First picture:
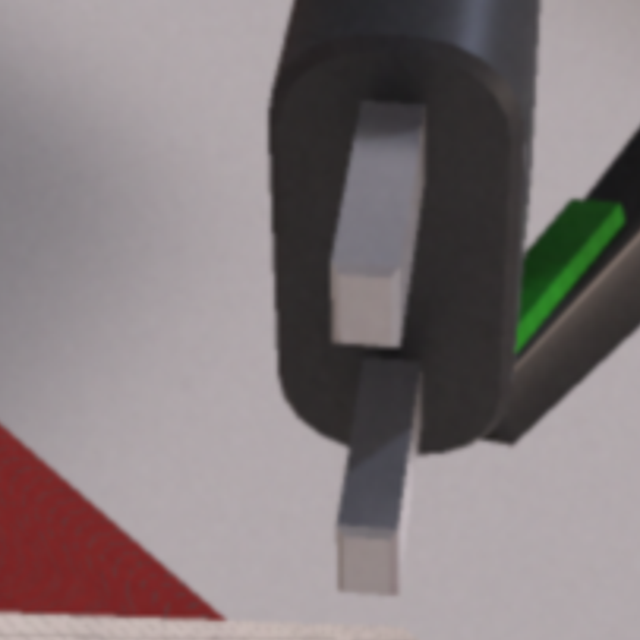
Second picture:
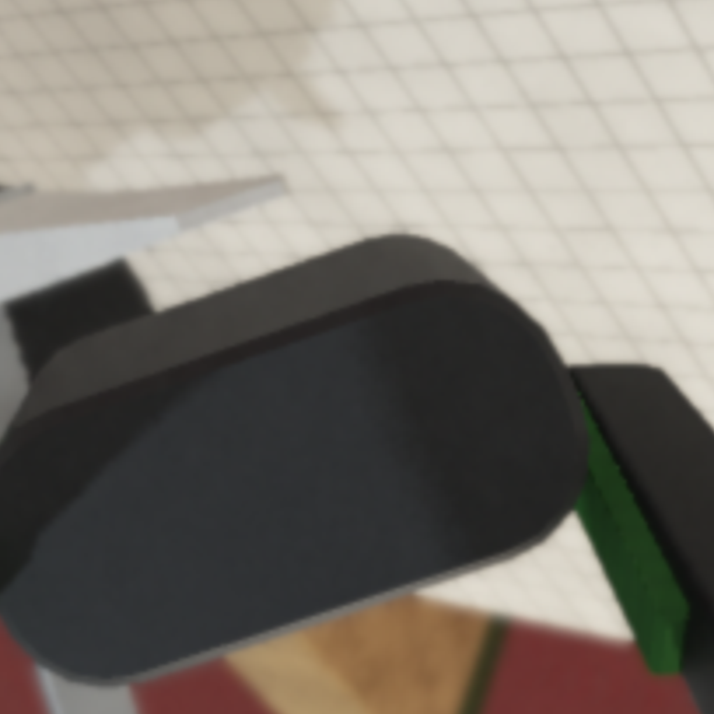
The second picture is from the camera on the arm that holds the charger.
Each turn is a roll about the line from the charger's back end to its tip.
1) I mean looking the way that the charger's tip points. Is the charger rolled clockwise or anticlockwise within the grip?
anticlockwise
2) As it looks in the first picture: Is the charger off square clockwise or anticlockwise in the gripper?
clockwise
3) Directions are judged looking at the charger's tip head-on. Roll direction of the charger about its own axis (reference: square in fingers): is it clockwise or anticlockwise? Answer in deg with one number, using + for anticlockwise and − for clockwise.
-17
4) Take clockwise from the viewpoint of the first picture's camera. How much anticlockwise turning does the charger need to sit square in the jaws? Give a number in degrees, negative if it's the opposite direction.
17
